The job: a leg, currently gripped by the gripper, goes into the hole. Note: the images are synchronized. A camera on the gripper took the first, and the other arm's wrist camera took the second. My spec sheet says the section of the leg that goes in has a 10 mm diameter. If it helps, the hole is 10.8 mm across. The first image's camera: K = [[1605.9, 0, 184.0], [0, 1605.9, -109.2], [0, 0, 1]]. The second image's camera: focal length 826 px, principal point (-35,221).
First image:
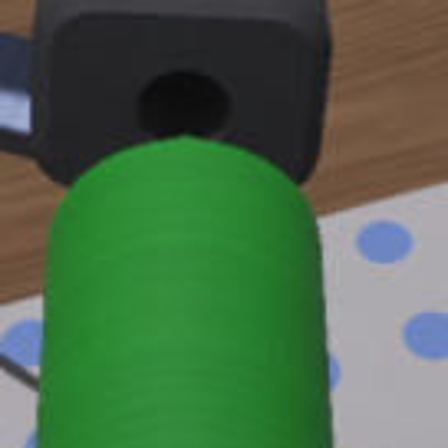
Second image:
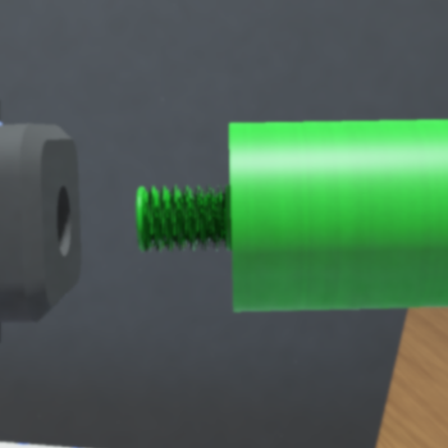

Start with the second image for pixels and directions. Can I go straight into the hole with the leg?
Yes. It's lined up and straight, so guide it straight in.
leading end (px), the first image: (184,173)
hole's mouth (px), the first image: (183,111)
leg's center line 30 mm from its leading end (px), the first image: (184,379)
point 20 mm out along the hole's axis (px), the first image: (183,225)
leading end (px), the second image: (139,219)
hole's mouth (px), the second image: (64,220)
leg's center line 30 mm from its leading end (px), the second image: (362,215)
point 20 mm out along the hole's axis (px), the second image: (200,218)
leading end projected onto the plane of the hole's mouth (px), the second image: (64,220)
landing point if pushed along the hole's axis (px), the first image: (184,112)

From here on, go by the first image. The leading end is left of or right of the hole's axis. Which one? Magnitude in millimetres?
right, 0.1 mm

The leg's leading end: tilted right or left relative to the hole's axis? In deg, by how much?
0°
